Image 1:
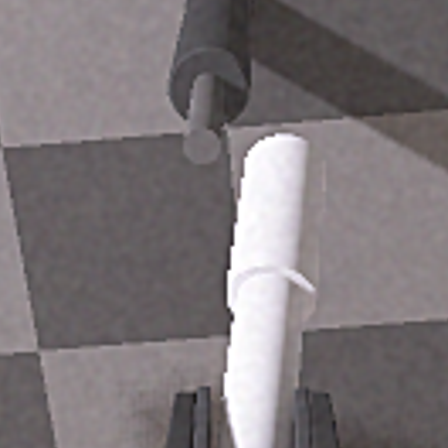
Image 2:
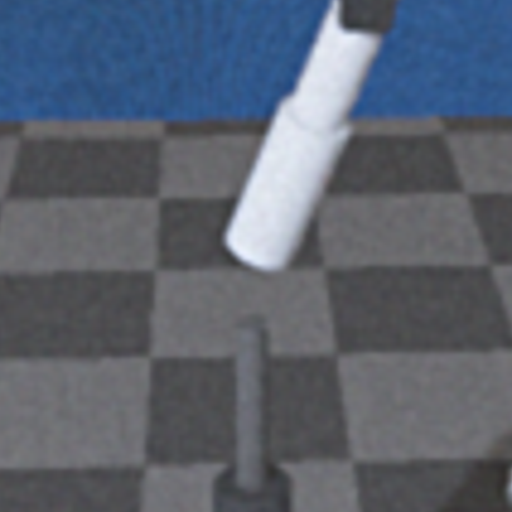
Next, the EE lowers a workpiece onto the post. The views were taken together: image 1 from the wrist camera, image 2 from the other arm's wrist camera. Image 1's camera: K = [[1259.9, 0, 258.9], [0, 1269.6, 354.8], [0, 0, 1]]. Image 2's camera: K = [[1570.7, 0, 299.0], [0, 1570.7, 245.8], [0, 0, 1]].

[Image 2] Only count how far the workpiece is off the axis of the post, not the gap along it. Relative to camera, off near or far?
Far
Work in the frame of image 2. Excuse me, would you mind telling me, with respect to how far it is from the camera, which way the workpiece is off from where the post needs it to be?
Too far from the camera
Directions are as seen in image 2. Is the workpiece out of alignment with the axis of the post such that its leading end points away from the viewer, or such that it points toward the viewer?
away
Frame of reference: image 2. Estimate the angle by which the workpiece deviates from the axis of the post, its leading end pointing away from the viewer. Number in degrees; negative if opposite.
6.6
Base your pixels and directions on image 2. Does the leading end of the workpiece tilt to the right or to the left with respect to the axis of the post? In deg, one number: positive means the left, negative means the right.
19.8
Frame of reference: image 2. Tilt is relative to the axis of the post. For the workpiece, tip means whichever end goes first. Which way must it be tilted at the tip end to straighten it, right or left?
right
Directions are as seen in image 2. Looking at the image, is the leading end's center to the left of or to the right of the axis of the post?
right
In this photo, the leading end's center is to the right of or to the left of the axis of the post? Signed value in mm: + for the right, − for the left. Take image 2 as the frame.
1.2
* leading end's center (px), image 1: (286, 166)
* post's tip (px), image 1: (202, 146)
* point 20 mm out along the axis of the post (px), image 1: (195, 197)
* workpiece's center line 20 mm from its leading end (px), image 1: (274, 272)
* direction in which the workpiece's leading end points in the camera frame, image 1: [0.09, -0.73, 0.68]
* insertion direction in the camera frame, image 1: [0.00, -0.45, 0.89]
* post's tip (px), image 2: (252, 323)
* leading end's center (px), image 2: (259, 248)
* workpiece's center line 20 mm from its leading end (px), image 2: (305, 142)
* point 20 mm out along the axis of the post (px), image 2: (251, 202)
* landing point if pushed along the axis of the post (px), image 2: (259, 287)
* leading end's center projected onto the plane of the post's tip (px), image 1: (285, 150)
